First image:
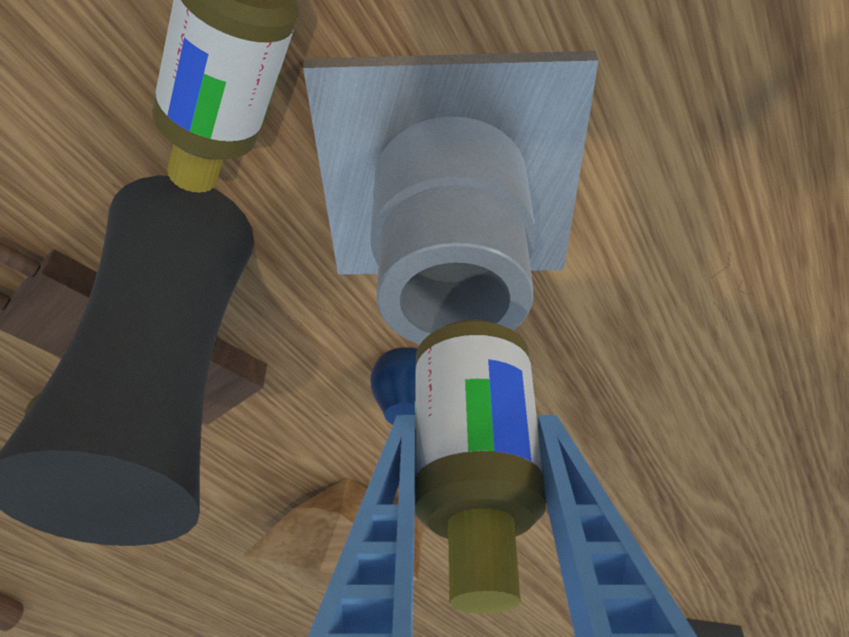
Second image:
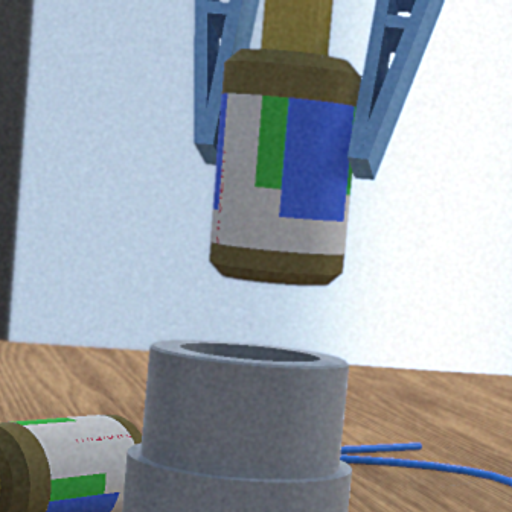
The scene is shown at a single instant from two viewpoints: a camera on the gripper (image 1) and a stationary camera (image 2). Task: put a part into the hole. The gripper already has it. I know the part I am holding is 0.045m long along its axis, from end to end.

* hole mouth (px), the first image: [454, 302]
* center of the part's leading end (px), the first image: [471, 347]
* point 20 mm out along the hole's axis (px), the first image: [458, 387]
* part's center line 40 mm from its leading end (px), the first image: [483, 566]
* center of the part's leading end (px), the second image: [275, 280]
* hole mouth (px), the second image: [250, 352]
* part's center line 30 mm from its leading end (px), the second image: [292, 78]
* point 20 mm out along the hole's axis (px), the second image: [262, 220]
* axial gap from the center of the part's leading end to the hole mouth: 1.13 cm
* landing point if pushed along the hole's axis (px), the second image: [268, 354]
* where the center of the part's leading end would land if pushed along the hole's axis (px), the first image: [469, 302]

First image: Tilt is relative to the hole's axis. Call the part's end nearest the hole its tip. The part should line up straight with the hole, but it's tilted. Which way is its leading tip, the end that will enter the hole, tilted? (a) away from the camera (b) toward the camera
b

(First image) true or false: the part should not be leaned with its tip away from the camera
false
